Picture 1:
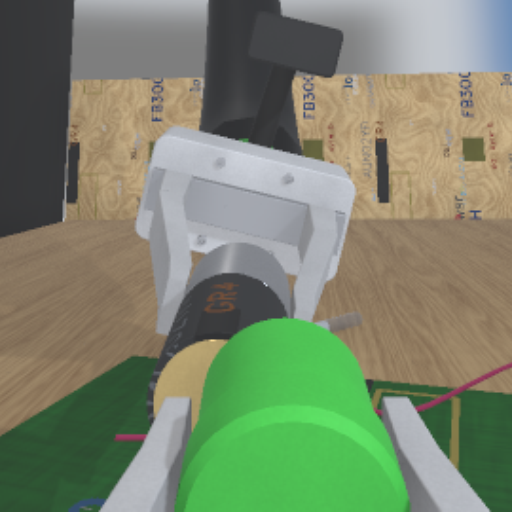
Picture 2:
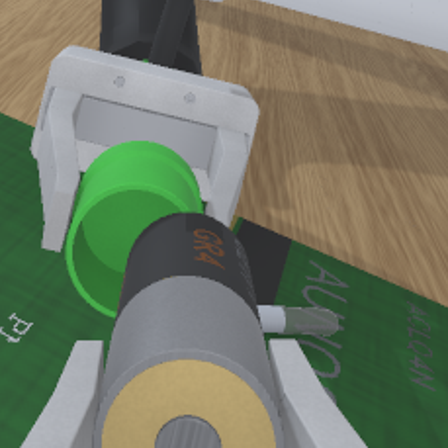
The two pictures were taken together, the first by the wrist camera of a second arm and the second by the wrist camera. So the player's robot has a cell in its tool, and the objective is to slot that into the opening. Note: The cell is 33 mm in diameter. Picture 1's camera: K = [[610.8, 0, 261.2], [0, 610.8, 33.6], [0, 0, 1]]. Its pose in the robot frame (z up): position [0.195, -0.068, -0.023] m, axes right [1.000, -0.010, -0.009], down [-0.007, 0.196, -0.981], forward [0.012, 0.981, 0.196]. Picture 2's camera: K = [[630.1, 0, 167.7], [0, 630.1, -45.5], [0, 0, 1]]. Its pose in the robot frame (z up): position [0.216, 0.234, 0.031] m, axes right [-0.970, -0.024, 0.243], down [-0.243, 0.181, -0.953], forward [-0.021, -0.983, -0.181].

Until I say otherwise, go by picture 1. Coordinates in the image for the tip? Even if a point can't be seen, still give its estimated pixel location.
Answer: (218,405)

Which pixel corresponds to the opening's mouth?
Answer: (284,399)

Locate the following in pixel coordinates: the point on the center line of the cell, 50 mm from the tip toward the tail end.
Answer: (236,307)

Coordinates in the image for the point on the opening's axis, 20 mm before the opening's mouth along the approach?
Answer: (281,352)

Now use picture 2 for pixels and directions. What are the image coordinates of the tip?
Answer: (187,273)

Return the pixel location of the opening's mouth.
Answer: (134,252)

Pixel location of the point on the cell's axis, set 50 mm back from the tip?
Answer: (188,403)

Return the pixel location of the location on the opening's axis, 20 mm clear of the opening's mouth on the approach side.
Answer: (131,291)

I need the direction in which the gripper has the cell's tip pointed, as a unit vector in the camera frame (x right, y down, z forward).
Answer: [0.03, 0.02, 1.00]

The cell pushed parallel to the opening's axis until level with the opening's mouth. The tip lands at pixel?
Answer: (187,272)

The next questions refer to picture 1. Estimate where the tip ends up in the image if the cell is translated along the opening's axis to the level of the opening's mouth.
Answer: (218,407)

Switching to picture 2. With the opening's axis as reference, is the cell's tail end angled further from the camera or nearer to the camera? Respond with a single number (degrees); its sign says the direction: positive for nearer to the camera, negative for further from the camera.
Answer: 0

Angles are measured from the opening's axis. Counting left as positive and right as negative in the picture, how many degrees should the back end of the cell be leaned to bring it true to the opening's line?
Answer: -2°

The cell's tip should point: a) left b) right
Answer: a

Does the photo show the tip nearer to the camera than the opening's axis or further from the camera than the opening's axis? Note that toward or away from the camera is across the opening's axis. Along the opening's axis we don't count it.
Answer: Further

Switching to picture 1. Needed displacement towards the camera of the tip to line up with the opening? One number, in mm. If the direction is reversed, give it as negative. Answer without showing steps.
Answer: 2.2

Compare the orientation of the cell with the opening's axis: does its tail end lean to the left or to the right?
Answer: Right

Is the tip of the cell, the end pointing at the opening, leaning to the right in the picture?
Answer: No
